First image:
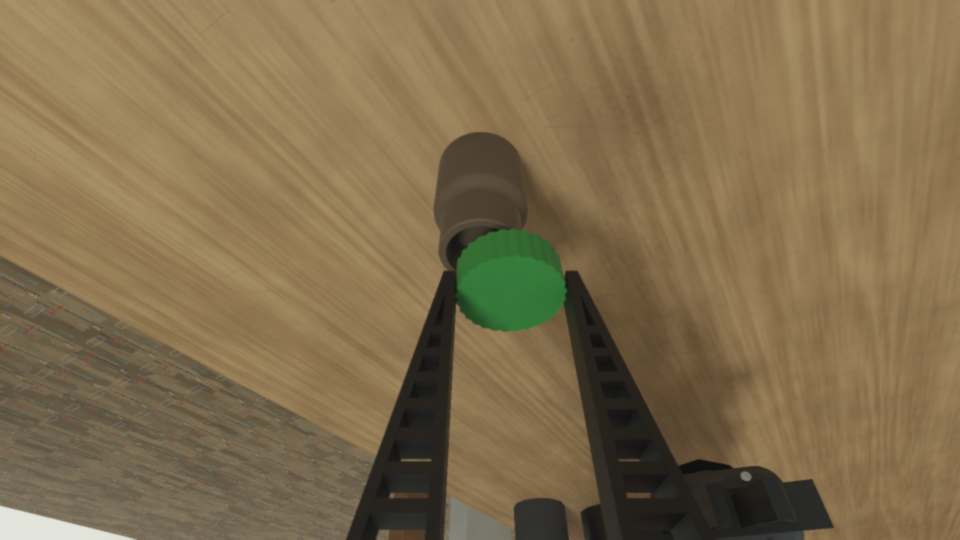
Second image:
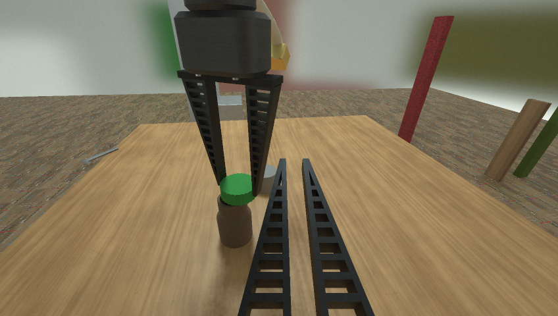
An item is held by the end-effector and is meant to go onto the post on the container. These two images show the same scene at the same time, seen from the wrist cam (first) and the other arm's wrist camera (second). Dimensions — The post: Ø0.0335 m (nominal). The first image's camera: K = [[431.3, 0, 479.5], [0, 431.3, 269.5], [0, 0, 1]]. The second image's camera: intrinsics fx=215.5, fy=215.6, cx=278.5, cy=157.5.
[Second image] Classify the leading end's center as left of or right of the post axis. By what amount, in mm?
8.3 mm right

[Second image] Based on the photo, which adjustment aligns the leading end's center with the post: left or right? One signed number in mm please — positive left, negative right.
8.3

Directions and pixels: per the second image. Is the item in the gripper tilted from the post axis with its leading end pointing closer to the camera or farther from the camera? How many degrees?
0°

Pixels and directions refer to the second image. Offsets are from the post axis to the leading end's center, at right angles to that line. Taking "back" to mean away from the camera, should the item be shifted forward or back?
back

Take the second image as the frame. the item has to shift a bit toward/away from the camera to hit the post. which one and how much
away, 6.3 mm
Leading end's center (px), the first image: [508, 270]
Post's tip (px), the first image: [480, 253]
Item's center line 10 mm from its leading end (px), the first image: [510, 289]
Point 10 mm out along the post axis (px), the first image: [480, 271]
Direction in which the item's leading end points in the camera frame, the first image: [-0.02, -0.69, 0.73]
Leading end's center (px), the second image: [239, 193]
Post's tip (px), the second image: [232, 197]
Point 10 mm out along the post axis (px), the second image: [231, 190]
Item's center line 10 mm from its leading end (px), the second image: [238, 186]
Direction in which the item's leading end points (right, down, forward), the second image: [-0.03, 0.87, 0.50]
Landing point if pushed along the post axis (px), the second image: [239, 199]
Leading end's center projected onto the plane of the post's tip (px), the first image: [507, 254]

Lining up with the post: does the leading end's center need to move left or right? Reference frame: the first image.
Left

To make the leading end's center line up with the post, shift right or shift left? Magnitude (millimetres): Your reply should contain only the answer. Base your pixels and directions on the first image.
10.4 mm left

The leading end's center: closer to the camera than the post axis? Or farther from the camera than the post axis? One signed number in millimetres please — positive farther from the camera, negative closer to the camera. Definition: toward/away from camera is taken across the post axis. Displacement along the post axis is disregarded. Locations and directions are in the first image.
0.6
